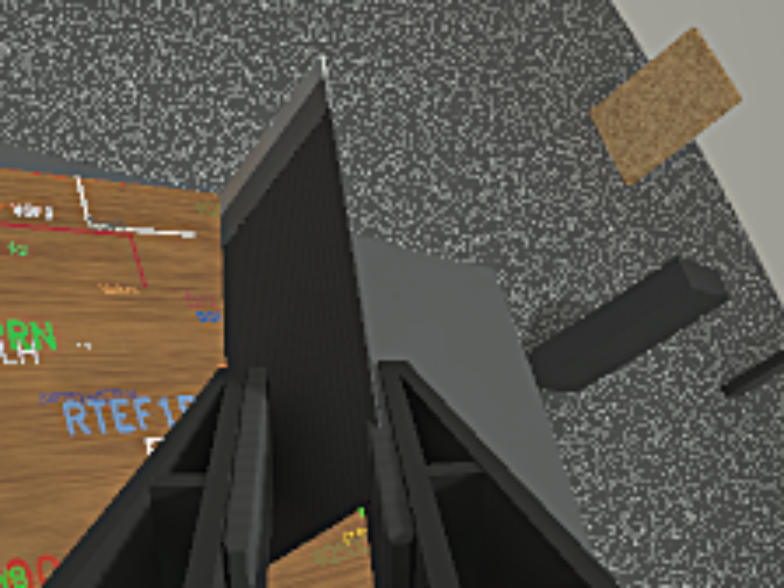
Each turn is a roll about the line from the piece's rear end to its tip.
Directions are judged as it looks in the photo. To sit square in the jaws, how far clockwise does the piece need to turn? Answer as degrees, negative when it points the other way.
-32
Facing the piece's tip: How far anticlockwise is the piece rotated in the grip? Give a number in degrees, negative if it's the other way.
32
